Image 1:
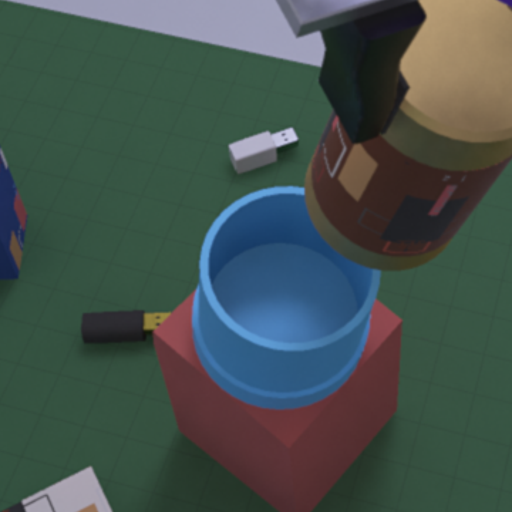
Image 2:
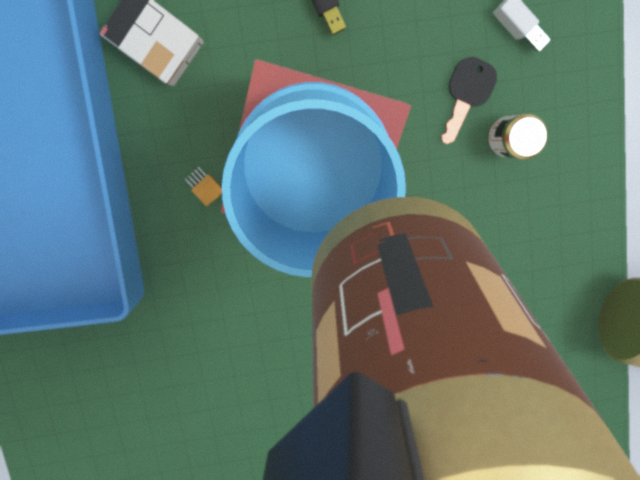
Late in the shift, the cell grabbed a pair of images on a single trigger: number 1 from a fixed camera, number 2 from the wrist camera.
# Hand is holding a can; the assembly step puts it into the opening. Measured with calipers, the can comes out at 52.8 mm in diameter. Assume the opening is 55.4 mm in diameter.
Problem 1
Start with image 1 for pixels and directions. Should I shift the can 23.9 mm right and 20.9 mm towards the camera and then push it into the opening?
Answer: Not yet. That move goes the wrong way. Tilt the can's back end 6.3° left, pivoting on its leading end. Shift the can 23.9 mm left and 20.9 mm towards the camera. Then push it straight in.
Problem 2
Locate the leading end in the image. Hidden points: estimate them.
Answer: (381, 198)
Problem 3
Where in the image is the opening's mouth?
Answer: (291, 265)
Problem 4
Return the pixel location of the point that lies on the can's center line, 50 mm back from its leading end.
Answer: (423, 126)
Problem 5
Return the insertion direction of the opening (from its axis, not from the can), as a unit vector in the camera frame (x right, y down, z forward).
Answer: [-0.13, 0.49, 0.86]
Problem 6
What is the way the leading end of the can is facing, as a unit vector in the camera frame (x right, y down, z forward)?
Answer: [-0.23, 0.44, 0.87]
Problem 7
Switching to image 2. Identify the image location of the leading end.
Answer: (397, 274)
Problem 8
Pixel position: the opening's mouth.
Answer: (314, 194)
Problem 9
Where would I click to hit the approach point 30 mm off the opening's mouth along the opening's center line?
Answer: (315, 223)
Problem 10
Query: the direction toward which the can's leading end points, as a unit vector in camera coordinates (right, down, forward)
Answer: [-0.02, -0.46, 0.89]
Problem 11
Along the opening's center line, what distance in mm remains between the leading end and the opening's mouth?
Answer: 22.2 mm
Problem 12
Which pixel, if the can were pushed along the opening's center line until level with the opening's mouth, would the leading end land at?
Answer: (387, 247)
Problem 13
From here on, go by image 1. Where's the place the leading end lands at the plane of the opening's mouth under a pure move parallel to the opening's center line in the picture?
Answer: (372, 229)
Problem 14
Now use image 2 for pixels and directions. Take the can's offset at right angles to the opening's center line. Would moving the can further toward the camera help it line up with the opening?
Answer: Yes
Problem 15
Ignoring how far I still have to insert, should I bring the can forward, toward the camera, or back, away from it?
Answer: I should bring it forward.
